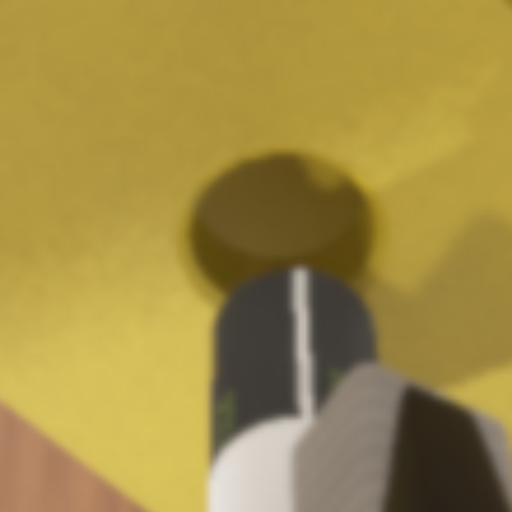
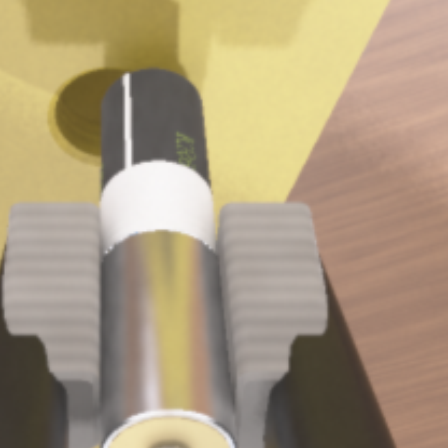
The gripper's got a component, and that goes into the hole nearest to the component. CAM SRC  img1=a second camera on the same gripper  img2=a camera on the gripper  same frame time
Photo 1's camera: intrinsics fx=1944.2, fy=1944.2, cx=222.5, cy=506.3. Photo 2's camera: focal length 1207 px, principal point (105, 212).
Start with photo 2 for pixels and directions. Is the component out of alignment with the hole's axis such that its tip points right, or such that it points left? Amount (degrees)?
left, 1 deg
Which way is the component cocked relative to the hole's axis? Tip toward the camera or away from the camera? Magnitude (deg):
0 deg
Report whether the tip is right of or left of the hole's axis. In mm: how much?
right, 4.4 mm
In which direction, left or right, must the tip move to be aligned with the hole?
left
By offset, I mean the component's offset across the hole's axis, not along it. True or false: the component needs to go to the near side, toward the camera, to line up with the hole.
False
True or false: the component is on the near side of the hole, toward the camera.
True
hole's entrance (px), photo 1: (282, 242)
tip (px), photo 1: (293, 334)
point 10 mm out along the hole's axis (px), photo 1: (287, 335)
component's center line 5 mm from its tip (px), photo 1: (295, 382)
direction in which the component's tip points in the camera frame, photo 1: [0.00, -0.66, 0.75]
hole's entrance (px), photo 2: (109, 119)
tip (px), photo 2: (151, 108)
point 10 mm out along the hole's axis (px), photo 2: (108, 179)
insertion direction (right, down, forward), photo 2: [0.01, -0.66, 0.75]
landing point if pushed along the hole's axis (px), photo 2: (151, 94)
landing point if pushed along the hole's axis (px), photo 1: (291, 312)
